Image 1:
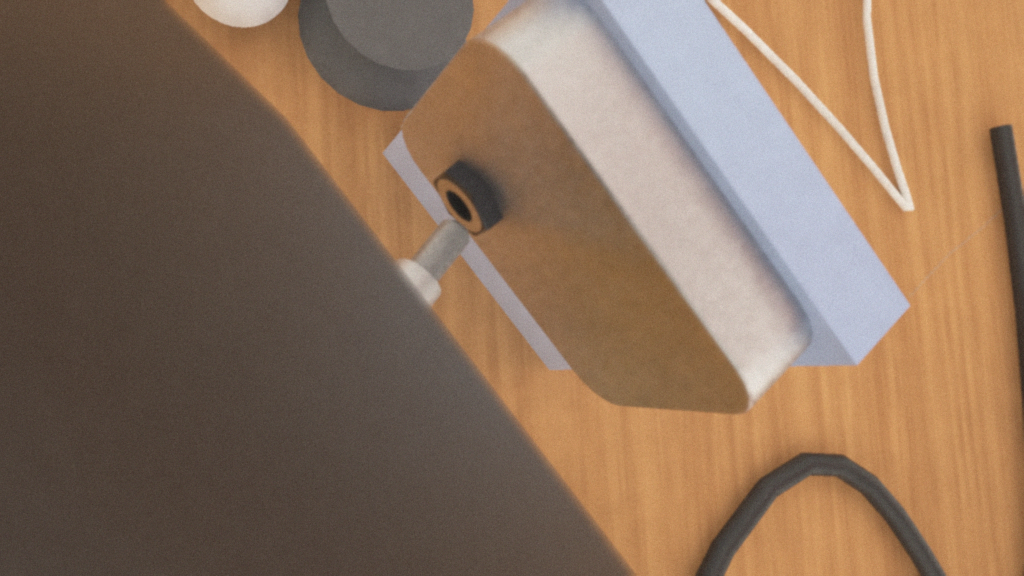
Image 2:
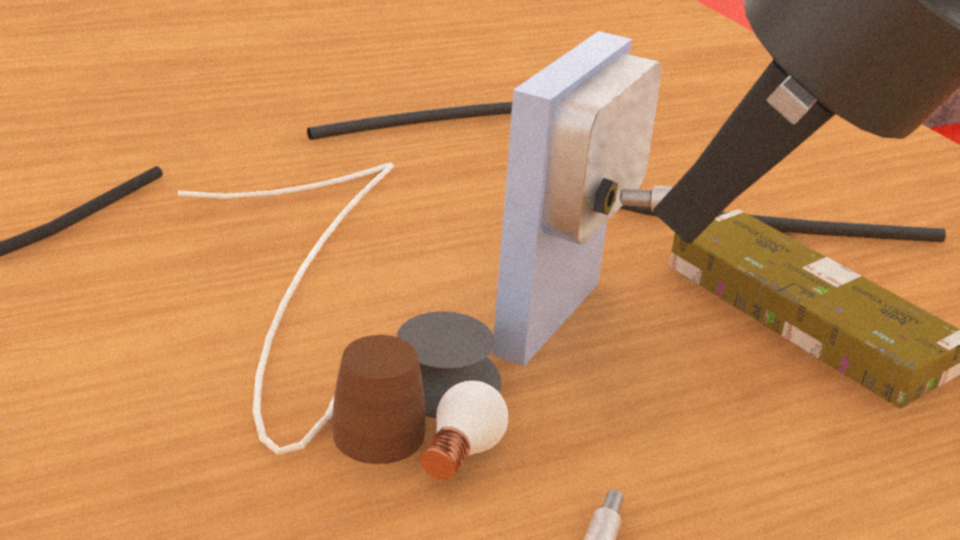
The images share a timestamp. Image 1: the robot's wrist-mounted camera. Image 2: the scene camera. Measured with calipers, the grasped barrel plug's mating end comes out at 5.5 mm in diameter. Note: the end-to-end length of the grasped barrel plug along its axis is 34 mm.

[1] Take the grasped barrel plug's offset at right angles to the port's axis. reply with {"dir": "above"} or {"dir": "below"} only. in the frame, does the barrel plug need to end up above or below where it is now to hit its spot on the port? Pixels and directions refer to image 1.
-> {"dir": "above"}
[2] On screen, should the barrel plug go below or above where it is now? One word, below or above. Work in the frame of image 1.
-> above
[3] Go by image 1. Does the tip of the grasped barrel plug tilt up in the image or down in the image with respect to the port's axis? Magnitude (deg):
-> up, 11°
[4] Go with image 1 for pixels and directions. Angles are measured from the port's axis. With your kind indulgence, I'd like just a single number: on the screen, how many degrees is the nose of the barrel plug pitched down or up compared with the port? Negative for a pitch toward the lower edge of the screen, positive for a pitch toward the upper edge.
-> +11°
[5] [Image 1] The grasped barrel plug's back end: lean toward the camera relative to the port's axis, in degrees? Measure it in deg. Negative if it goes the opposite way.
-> 8
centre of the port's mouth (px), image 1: (459, 205)
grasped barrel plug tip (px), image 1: (458, 228)
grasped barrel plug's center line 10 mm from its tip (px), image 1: (422, 273)
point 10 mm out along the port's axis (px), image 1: (411, 242)
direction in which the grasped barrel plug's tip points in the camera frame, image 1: [0.53, -0.72, 0.44]
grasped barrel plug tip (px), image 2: (620, 196)
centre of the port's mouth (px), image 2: (610, 198)
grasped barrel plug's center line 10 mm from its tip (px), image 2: (650, 198)
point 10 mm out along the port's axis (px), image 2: (638, 206)
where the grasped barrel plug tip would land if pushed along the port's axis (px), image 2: (613, 194)
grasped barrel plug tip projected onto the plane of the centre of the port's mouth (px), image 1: (470, 219)
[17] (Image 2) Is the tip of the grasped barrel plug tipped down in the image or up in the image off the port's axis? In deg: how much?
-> down, 12°
